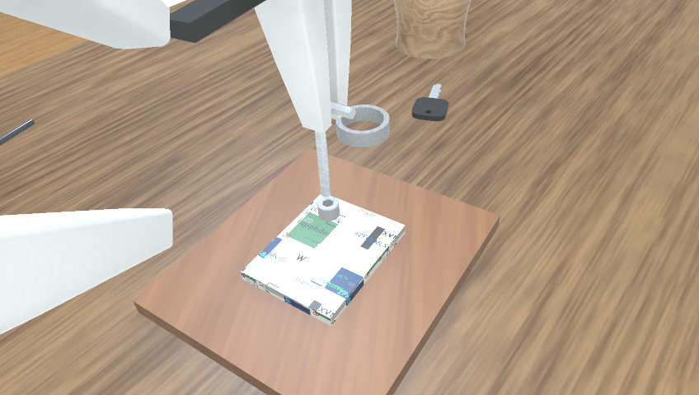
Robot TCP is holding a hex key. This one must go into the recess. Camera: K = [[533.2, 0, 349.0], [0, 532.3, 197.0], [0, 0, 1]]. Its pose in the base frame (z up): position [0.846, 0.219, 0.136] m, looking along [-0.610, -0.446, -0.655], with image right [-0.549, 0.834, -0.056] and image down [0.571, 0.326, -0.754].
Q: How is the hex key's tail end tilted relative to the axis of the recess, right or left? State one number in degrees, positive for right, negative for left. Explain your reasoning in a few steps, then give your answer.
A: Bottom at (326, 194)
30 mm back along its center line: (321, 142)
If it were straight, that would be at (320, 143)
The difference has a component of 1.0 px right
At about 2.25 px/mm, that's 1.0 / 2.25 = 0.4 mm
Its tail end leans asin(0.4 / 30) = 1° that way, so its bottom points left
Answer: 1

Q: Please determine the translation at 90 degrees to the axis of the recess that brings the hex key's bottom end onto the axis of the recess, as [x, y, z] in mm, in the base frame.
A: [1.9, 2.1, 0.0]

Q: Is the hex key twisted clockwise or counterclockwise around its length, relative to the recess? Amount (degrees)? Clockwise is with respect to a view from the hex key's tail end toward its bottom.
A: Can't tell exactly from this view: probably between 15 degrees clockwise and 18 degrees counterclockwise. I'd look again from closer, or from another side.

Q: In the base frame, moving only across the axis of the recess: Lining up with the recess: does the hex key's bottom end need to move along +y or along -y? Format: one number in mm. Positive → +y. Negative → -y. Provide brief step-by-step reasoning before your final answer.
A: Move right ≈ 0.4 mm, along [-0.63, 0.77, 0.00]
Move farther from the camera ≈ -2.8 mm, along [-0.77, -0.63, 0.00]
y: 0.4 × 0.77 + -2.8 × -0.63 = 2.1 mm
Answer: 2.1

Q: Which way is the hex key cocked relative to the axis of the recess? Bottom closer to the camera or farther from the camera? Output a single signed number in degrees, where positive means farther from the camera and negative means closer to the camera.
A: -1

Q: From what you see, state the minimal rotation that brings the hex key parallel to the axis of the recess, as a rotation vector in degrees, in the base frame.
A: [0, 1, 0]

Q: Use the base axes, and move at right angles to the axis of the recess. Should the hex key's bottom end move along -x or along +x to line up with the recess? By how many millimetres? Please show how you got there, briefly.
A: Move right ≈ 0.4 mm, along [-0.63, 0.77, 0.00]
Move farther from the camera ≈ -2.8 mm, along [-0.77, -0.63, 0.00]
x: 0.4 × -0.63 + -2.8 × -0.77 = 1.9 mm
Answer: 1.9 mm +x

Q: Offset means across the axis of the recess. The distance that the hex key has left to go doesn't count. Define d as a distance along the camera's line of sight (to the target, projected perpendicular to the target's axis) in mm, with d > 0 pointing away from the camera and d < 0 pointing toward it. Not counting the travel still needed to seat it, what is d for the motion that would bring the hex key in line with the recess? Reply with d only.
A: -2.8

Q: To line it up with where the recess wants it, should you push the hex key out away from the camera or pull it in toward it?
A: Pull in
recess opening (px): (327, 202)
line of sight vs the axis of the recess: 49 degrees
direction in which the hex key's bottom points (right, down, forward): [0.04, 0.77, 0.64]
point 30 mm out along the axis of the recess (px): (322, 152)
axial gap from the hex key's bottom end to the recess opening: 3.1 mm
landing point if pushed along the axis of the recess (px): (326, 199)
